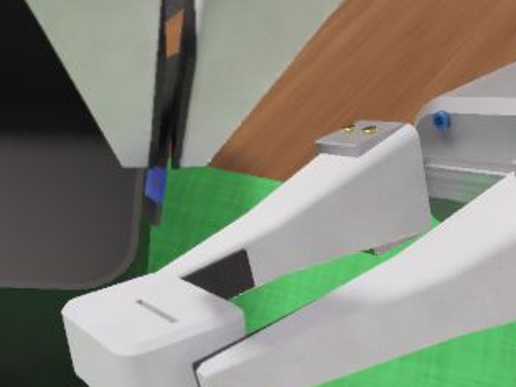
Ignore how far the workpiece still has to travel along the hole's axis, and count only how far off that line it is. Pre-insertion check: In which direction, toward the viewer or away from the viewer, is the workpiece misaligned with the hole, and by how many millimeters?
Toward the viewer, 4.9 mm
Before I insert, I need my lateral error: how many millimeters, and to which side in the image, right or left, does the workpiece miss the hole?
1.9 mm, right
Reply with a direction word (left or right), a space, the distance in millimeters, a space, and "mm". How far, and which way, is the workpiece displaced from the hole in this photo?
right 1.9 mm
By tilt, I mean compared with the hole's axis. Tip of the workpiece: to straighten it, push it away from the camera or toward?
Away
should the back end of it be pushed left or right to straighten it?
left
